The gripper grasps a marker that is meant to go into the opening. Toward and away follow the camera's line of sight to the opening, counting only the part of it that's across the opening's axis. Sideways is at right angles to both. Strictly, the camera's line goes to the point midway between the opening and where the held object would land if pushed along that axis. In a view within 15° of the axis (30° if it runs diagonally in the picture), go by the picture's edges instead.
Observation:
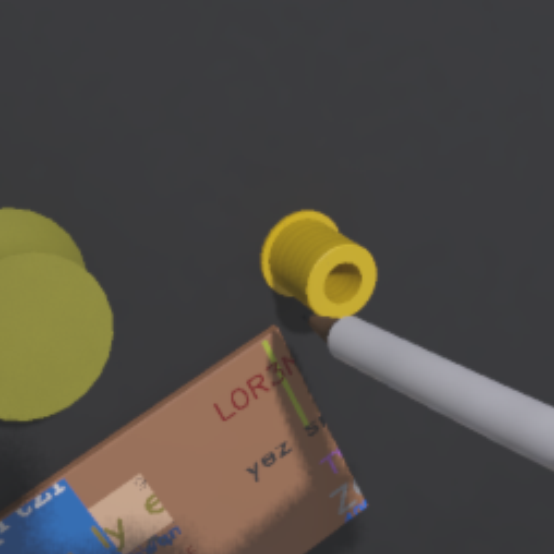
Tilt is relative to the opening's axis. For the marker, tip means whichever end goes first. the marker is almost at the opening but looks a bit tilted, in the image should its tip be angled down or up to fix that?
its tip should be angled up.
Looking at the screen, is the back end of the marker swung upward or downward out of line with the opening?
upward
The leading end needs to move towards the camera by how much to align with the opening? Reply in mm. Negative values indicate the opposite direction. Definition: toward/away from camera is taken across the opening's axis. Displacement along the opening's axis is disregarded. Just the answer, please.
-6
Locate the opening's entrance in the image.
(342, 283)
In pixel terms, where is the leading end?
(303, 315)
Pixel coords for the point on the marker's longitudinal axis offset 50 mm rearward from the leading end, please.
(420, 374)
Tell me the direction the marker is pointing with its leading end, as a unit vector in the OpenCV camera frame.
[-0.67, -0.19, 0.72]
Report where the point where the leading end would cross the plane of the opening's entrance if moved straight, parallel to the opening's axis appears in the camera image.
(298, 311)
